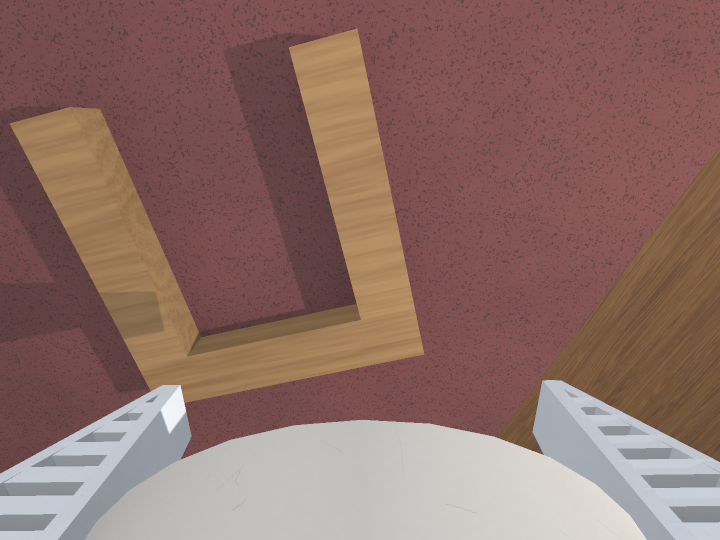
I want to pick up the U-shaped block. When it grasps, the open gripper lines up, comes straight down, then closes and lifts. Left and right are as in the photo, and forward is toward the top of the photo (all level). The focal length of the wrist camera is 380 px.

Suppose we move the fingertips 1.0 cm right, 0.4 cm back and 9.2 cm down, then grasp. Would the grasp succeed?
Yes
